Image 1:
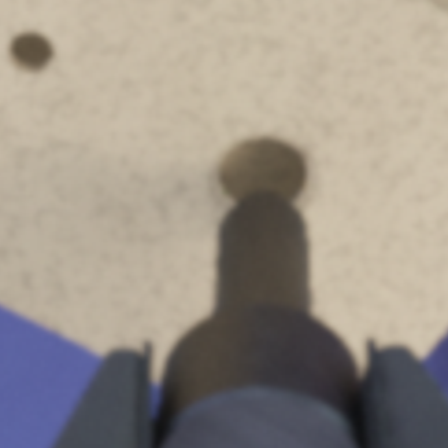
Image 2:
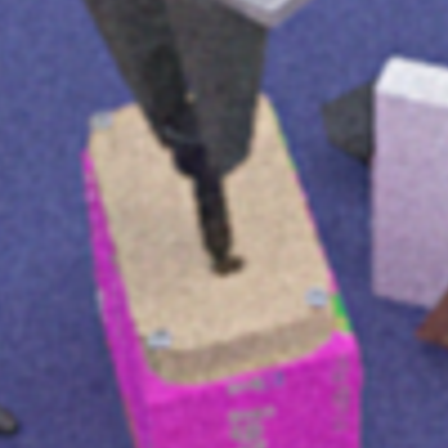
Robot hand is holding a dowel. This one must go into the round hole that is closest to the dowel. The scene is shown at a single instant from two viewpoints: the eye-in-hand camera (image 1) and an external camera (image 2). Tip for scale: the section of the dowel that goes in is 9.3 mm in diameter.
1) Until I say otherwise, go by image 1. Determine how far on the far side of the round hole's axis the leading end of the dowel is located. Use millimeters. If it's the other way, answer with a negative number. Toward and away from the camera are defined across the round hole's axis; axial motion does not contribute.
2

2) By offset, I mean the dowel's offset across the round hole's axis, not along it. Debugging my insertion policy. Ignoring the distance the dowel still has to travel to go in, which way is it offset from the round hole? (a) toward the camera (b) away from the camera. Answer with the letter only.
b

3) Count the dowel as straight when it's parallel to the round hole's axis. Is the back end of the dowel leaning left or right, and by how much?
Left, 2°

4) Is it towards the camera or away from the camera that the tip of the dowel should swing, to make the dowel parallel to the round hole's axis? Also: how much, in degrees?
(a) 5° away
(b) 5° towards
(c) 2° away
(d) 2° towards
b
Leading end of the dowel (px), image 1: (263, 210)
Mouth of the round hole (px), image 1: (263, 180)
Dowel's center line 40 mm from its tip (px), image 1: (260, 430)
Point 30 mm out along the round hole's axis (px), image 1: (277, 352)
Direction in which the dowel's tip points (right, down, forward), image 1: [0.04, -0.43, 0.90]
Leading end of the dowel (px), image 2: (220, 257)
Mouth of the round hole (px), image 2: (226, 262)
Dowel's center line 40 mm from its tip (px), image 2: (200, 142)
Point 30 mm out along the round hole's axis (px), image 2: (209, 184)
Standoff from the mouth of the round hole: 3 mm
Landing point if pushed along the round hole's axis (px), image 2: (222, 266)
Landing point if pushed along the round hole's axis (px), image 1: (262, 193)
